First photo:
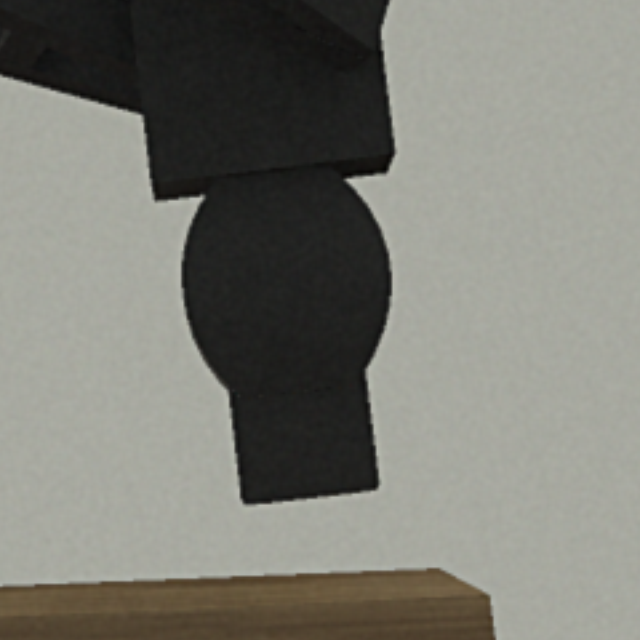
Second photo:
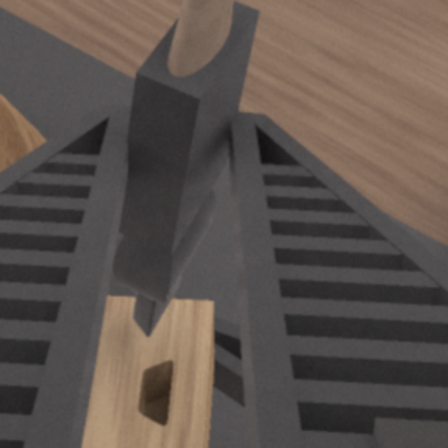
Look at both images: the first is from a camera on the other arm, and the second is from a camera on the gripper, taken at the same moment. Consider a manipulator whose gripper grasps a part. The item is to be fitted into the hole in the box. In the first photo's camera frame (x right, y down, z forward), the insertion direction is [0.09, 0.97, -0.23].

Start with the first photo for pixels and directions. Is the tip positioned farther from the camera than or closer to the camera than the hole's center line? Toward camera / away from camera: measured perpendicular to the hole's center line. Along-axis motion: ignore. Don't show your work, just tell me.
Farther
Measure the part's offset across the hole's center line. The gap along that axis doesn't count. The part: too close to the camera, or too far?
Too far
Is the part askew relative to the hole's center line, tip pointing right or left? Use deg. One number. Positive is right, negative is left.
0.9
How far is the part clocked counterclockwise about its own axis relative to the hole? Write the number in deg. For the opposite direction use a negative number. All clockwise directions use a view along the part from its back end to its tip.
-20.0
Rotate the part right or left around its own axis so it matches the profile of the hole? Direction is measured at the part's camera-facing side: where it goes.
Right
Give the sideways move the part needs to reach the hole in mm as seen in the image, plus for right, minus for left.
-8.3 mm
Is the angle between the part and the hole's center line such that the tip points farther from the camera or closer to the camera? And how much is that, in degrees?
Farther, 9.8 deg
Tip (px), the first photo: (310, 498)
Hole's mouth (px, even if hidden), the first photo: (204, 588)
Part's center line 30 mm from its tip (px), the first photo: (262, 97)
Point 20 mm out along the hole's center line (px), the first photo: (178, 318)
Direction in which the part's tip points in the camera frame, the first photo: [0.11, 0.99, -0.06]
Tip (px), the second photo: (153, 307)
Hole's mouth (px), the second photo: (155, 391)
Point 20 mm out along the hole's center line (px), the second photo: (149, 292)
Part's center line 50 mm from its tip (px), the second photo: (199, 46)
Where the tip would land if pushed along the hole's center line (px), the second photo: (154, 337)
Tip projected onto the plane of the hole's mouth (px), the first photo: (319, 585)
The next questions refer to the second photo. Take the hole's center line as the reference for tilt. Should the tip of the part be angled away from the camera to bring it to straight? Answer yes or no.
no
